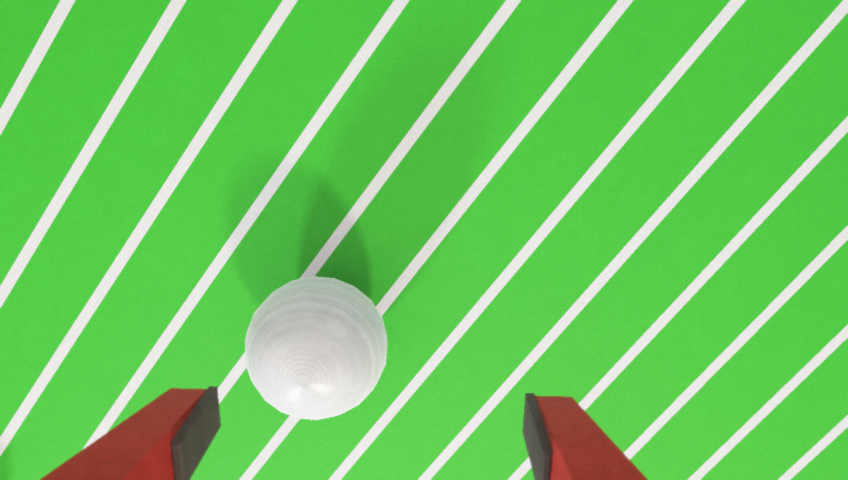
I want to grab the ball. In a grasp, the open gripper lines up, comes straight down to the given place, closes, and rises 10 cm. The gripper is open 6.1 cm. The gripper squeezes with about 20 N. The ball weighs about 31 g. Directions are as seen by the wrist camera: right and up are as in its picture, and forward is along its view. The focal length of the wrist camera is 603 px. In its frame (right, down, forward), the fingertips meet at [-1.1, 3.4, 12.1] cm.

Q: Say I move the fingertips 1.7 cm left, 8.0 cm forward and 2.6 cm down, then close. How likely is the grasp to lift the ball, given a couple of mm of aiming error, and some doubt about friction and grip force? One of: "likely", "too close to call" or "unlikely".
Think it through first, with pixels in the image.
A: Open fingertips: [250, 417] and [432, 421]
Their height above the table: 2.7 cm
Way in: clear.
The fingers overlap it by 0.7 cm from their tips.
They only catch its edge, so the first finger pushes it aside.
Answer: unlikely
